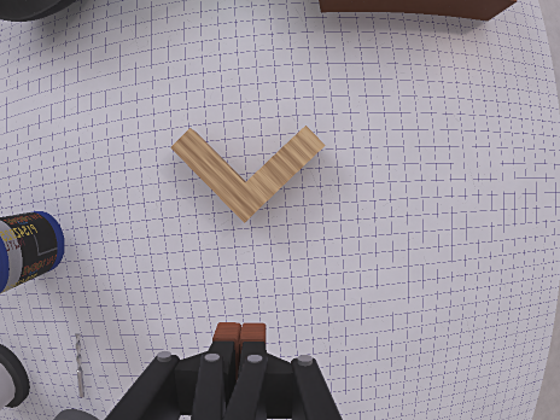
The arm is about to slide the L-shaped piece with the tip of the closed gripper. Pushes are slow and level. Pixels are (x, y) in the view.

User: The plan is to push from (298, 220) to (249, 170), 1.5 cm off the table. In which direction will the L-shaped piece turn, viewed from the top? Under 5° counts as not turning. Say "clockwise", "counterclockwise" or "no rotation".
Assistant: no rotation
